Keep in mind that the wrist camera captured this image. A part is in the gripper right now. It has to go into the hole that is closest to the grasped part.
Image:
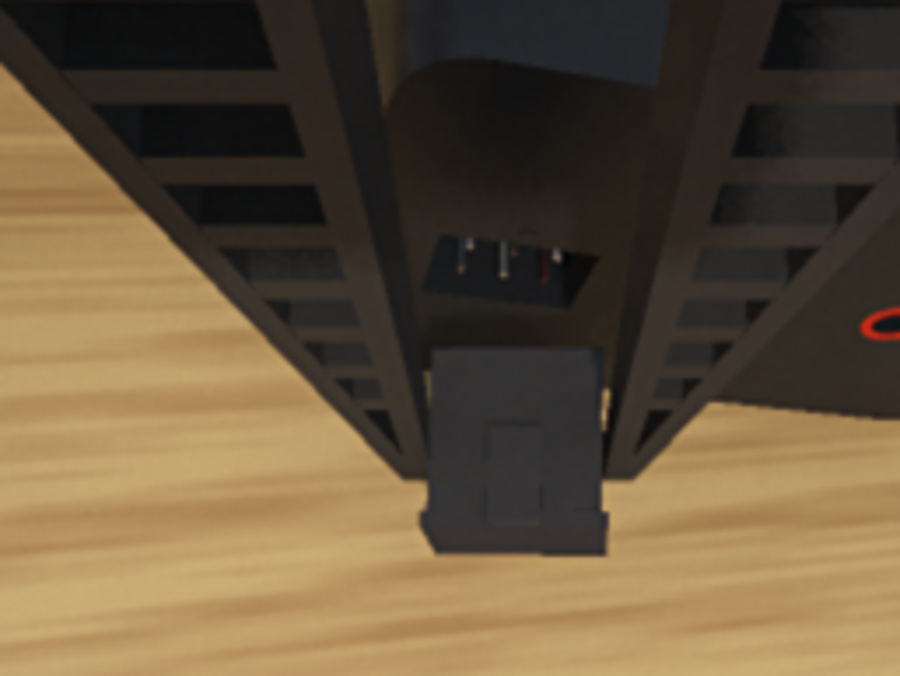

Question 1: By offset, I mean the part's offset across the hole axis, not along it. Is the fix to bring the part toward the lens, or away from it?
Away from the lens, 4.9 mm.

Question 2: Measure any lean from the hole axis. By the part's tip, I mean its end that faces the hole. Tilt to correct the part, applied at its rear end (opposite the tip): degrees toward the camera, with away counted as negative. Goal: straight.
2.8°

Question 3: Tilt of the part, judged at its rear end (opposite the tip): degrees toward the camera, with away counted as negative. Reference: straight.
-2.8°

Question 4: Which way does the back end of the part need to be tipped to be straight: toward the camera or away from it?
The back end needs to be tipped toward the camera.

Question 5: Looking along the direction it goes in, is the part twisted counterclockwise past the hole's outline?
Yes.

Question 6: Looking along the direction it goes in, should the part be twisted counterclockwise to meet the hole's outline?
No.

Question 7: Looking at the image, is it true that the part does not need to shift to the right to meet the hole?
Yes

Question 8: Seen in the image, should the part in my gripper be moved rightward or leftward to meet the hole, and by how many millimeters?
Leftward, 1.7 mm
